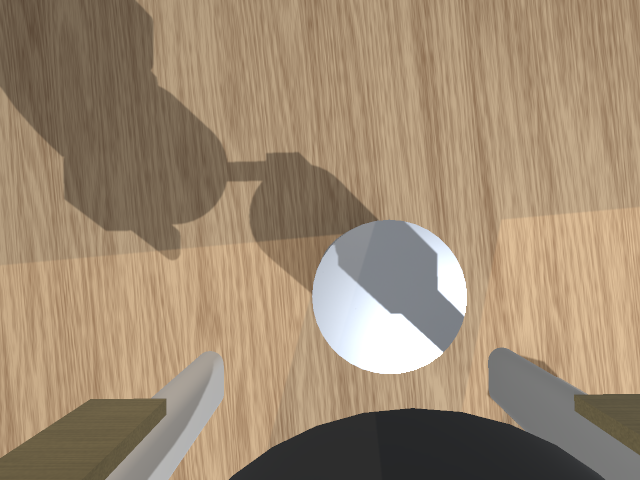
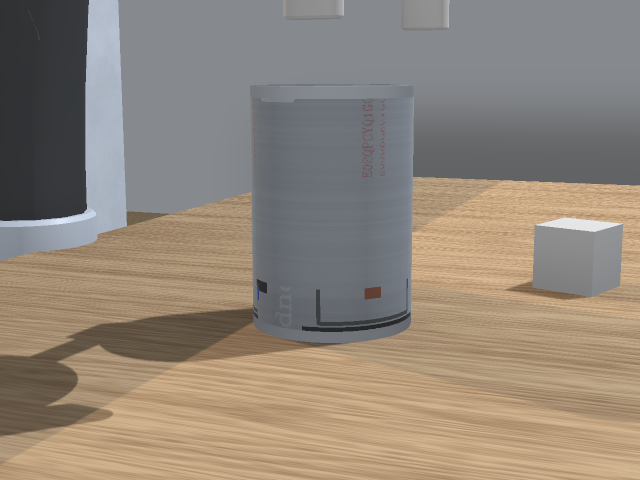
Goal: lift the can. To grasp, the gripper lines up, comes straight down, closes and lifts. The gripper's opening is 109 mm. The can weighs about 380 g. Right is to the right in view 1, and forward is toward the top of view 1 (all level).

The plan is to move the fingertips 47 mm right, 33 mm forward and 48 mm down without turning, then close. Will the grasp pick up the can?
No.
